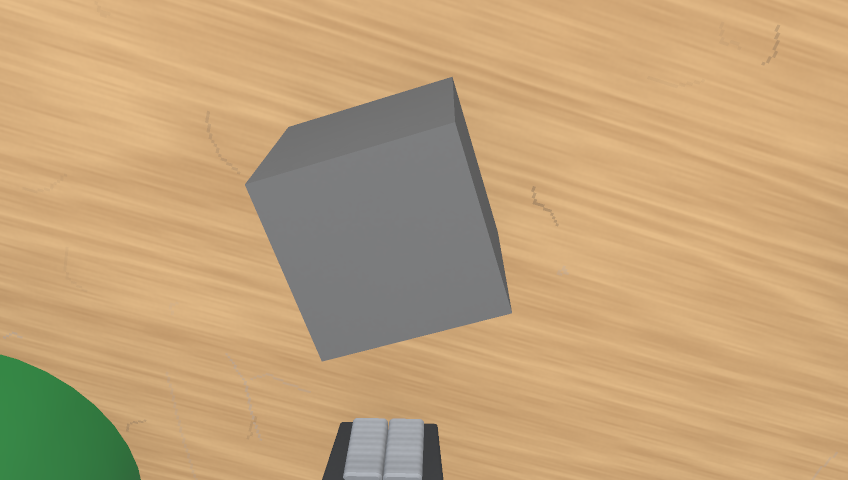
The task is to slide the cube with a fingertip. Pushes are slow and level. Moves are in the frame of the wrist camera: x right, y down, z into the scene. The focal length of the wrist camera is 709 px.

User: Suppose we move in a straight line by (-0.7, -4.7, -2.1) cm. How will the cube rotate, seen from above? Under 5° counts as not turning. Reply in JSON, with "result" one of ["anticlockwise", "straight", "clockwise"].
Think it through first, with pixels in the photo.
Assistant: The push goes from (389, 450) to (344, 225).
In the photo, it goes mostly up.
The center of mass is at (390, 211). Projected to the push's height, it's at (394, 190).
The push's line passes left of the center of mass.
Pushing up, left of the center of mass, turns it clockwise.
Answer: {"result": "clockwise"}
